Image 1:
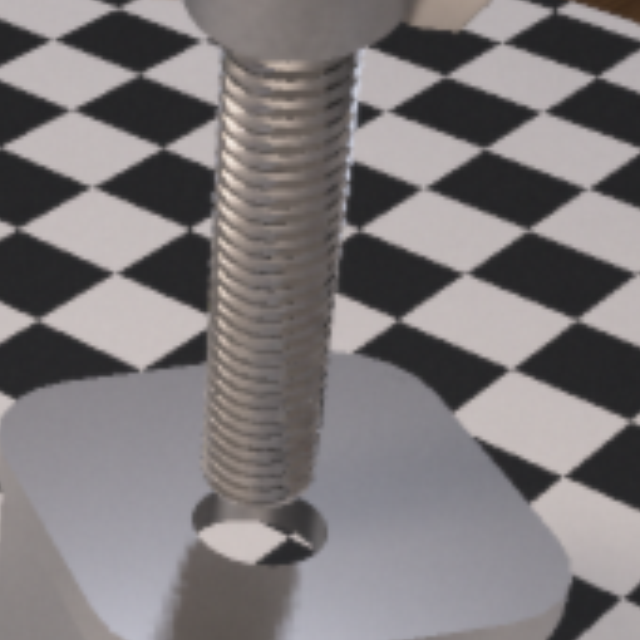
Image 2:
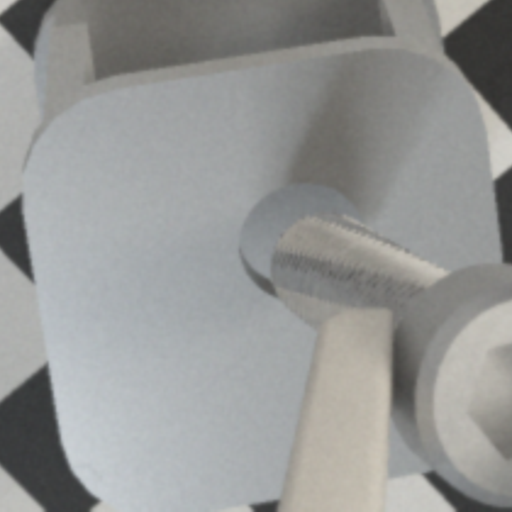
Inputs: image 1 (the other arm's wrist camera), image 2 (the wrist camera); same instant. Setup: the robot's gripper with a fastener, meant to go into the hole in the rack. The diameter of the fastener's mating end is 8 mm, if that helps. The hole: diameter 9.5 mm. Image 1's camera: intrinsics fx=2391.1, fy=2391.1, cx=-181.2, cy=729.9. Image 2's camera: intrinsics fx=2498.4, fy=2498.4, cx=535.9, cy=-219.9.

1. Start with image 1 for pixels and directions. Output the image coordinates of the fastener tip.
(258, 467)

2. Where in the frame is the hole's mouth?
(259, 524)

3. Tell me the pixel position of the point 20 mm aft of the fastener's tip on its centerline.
(275, 256)

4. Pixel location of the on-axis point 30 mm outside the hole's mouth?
(331, 129)

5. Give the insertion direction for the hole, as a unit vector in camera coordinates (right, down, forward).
[-0.03, 0.75, 0.66]

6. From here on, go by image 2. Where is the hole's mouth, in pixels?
(302, 242)

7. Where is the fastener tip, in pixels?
(321, 265)

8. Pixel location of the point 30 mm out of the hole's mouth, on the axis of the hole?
(337, 427)

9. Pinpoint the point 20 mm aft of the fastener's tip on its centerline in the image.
(394, 311)

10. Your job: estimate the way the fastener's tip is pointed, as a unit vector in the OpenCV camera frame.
[-0.32, 0.03, 0.95]

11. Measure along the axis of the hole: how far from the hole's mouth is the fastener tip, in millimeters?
5 mm

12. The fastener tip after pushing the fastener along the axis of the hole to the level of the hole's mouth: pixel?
(315, 237)

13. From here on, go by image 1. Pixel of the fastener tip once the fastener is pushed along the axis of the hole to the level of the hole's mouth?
(247, 528)

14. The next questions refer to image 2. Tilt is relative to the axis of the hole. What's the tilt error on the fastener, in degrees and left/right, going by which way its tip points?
12° left

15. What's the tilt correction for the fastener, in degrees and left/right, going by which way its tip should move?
12° right

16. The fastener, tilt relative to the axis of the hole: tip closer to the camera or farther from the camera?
farther

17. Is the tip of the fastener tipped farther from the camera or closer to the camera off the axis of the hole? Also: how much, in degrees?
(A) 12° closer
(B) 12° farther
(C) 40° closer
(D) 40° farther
B

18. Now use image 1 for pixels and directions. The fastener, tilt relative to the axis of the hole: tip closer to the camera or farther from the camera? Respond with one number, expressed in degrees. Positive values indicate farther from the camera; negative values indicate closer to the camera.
16

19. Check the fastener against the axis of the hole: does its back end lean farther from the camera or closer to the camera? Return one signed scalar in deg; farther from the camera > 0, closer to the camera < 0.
-16
